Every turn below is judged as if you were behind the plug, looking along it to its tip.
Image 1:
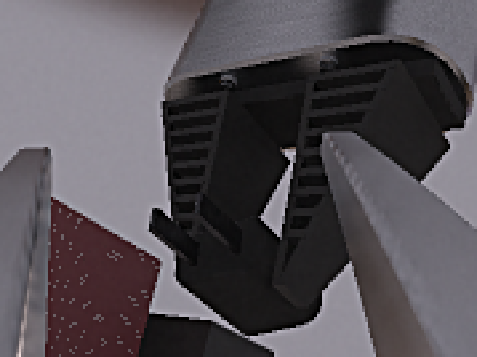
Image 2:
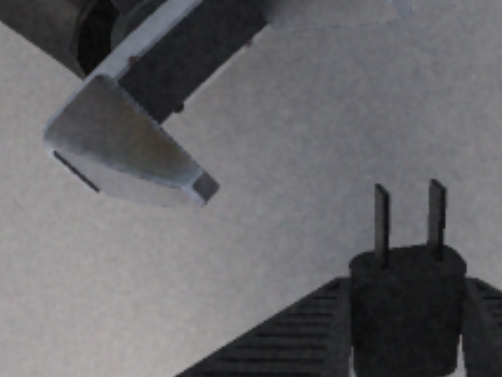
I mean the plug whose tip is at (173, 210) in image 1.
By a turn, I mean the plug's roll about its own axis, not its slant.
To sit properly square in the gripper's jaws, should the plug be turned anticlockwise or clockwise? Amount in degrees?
16° anticlockwise
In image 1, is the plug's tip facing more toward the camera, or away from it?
toward
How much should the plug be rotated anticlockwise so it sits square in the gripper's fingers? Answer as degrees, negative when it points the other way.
16
